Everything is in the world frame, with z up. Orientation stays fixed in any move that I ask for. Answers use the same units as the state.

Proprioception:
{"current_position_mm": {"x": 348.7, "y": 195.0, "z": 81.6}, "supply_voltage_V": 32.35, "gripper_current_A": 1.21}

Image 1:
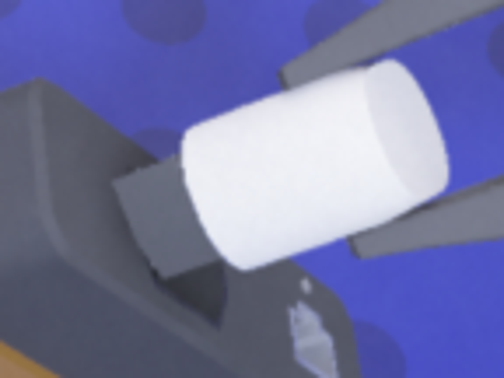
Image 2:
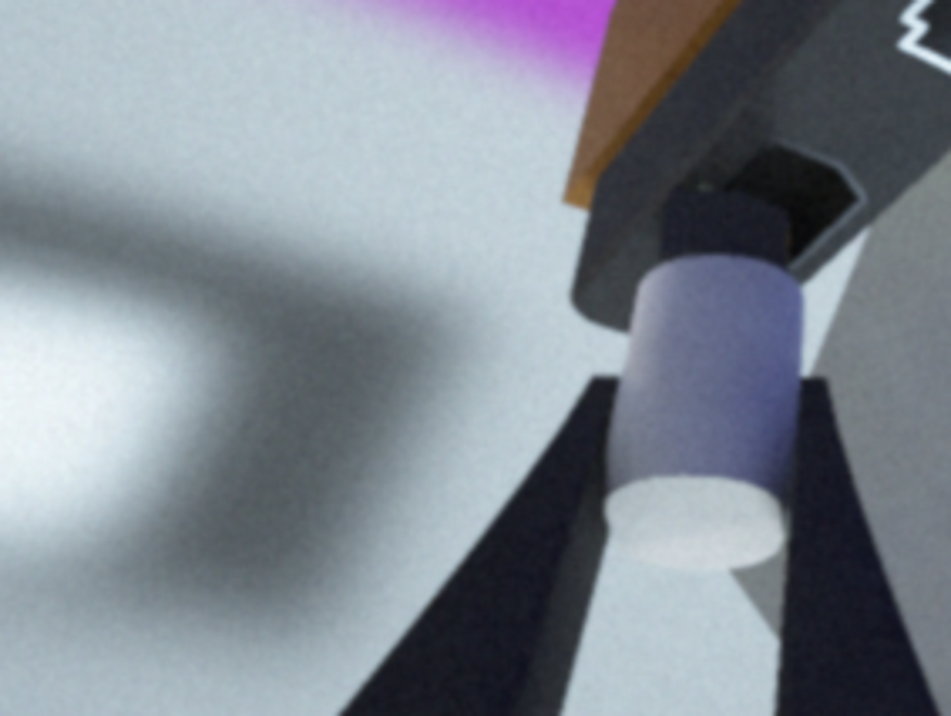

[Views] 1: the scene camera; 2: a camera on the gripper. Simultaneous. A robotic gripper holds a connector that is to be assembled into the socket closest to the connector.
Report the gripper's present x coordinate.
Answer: 348.7
